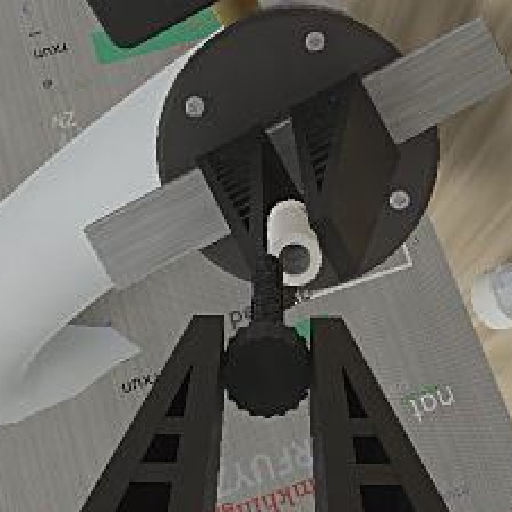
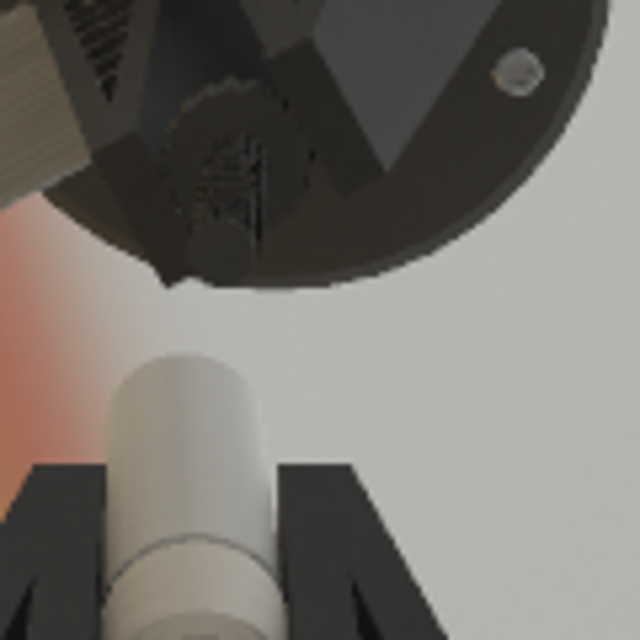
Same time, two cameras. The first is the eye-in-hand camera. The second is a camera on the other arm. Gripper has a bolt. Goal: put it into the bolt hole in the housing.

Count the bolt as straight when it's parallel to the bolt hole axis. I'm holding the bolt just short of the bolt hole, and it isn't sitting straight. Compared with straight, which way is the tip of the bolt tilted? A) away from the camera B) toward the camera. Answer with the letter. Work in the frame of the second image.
B
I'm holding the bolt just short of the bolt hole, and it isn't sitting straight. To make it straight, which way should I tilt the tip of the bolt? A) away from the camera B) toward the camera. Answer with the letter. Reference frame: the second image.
A
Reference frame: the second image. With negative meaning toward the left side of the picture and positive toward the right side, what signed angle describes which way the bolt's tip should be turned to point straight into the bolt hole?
+4.2°
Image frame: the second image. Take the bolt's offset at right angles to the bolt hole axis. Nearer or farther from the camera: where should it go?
farther
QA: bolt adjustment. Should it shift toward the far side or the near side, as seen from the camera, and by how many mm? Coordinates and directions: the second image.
Far side, 3.6 mm
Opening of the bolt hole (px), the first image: (294, 259)
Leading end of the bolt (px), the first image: (268, 267)
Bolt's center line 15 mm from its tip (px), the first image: (267, 322)
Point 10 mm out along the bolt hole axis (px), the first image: (296, 278)
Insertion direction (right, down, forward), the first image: [-0.01, -0.08, 1.00]
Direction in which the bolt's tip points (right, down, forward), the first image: [-0.01, -0.25, 0.97]
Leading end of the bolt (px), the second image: (221, 254)
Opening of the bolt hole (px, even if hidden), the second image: (183, 426)
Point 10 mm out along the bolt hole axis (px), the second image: (179, 339)
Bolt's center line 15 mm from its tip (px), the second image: (232, 191)
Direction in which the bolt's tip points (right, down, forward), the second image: [-0.06, 0.08, -0.99]
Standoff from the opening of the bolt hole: 12.4 mm
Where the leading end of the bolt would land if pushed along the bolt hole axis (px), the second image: (231, 353)
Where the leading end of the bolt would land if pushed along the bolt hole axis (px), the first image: (268, 244)
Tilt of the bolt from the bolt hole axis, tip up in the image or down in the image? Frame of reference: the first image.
Up
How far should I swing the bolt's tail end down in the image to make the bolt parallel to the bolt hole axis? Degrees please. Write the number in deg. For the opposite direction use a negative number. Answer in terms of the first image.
-9.6
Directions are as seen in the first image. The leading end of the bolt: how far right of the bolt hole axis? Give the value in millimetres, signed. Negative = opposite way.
-3.8
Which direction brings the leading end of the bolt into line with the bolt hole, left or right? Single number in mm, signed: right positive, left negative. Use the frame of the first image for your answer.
+3.8
